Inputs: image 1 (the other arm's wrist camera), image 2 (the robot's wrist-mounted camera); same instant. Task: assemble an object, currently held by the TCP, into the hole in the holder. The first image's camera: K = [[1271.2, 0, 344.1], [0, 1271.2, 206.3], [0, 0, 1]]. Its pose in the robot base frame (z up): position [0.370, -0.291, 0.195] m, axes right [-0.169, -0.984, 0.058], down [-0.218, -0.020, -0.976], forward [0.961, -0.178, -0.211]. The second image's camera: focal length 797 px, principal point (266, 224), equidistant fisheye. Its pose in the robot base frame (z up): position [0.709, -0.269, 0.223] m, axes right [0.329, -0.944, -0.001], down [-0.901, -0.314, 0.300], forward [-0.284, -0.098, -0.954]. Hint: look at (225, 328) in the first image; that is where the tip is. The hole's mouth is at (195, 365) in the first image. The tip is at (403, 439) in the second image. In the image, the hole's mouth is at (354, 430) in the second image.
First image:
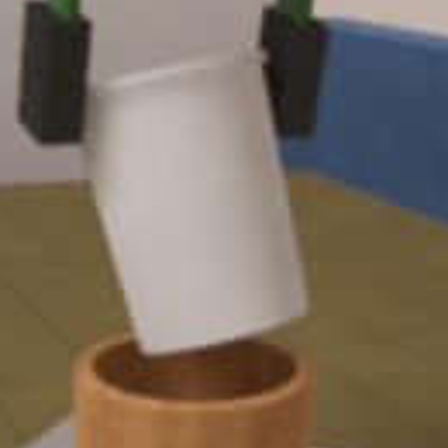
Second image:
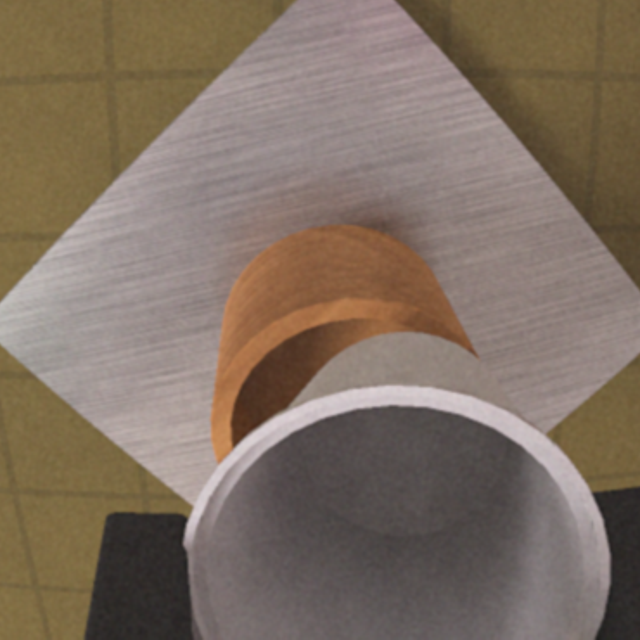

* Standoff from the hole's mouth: 7.0 mm
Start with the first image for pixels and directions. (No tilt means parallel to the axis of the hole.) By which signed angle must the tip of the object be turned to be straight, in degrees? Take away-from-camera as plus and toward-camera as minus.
+10°
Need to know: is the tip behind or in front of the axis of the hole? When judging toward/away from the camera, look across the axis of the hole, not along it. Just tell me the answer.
Behind
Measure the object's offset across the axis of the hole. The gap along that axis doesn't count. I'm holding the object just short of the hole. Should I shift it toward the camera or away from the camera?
I should shift it toward the camera.
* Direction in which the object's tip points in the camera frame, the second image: [0.18, -0.03, 0.98]
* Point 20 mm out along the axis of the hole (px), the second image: (365, 495)
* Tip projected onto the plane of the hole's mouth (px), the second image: (398, 418)
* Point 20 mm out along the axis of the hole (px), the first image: (198, 278)
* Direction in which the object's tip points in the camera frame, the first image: [0.23, 0.97, 0.06]
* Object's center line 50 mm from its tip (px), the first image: (172, 112)
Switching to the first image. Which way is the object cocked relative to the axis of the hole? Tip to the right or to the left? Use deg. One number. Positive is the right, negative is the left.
+16
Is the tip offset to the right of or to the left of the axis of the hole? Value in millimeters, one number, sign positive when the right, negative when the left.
+6.4
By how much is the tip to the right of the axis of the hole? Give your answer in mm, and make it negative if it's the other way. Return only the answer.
+6.4
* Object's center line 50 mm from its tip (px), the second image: (395, 561)
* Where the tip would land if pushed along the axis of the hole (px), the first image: (224, 357)
